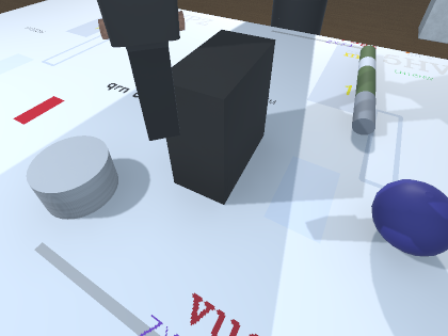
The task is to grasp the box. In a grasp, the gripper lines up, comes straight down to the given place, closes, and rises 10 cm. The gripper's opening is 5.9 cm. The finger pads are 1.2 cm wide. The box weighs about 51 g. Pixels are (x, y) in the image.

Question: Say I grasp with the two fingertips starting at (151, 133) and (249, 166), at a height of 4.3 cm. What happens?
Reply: It's held firmly, and lifts cleanly.
